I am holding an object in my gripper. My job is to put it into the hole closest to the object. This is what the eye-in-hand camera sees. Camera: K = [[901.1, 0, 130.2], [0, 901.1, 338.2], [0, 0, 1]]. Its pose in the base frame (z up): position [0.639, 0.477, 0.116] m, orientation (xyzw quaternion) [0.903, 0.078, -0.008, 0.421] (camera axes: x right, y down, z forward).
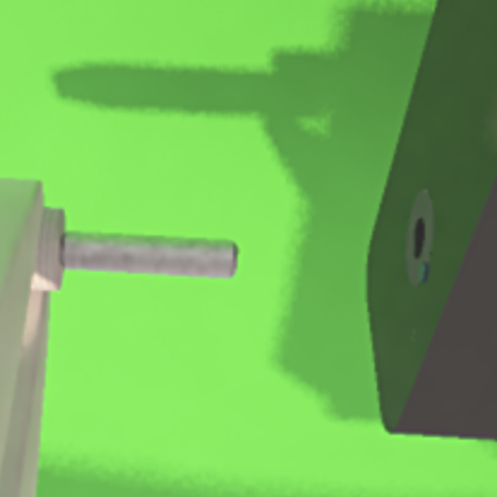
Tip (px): (237, 259)
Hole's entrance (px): (419, 238)
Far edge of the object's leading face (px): (236, 259)
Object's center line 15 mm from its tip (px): (90, 251)
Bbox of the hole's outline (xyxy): [413, 216, 425, 259]
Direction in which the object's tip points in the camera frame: [1.00, 0.06, -0.05]
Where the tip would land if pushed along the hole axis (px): (428, 270)
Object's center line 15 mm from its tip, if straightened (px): (90, 251)
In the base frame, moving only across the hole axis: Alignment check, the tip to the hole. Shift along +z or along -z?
-z
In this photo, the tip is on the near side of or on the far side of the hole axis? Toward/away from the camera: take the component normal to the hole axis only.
Near side
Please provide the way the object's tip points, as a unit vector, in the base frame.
[0.99, 0.13, 0.00]
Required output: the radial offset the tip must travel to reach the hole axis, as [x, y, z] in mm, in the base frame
[0.1, -0.9, -5.7]
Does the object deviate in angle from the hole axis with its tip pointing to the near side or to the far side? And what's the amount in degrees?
0°
